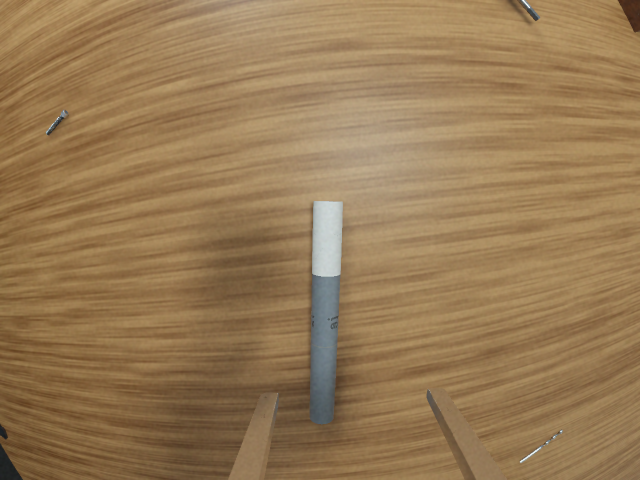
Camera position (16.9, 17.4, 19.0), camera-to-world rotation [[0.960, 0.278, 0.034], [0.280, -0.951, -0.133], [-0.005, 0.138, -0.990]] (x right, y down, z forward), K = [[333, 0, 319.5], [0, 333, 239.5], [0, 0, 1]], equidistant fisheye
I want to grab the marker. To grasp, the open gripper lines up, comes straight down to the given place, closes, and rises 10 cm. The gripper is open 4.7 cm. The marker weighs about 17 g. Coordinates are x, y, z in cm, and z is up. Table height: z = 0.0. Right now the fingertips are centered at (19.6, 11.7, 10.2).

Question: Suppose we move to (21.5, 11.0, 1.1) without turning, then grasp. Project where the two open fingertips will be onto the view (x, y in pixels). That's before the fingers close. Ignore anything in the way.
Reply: (325, 324) and (405, 322)

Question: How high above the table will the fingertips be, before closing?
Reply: 1.1 cm

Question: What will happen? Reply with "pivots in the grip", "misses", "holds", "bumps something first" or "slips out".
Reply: bumps something first

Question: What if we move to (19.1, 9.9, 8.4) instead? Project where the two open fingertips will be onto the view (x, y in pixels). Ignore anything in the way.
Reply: (260, 404) and (383, 404)

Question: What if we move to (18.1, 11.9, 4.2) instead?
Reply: (264, 313) and (363, 313)
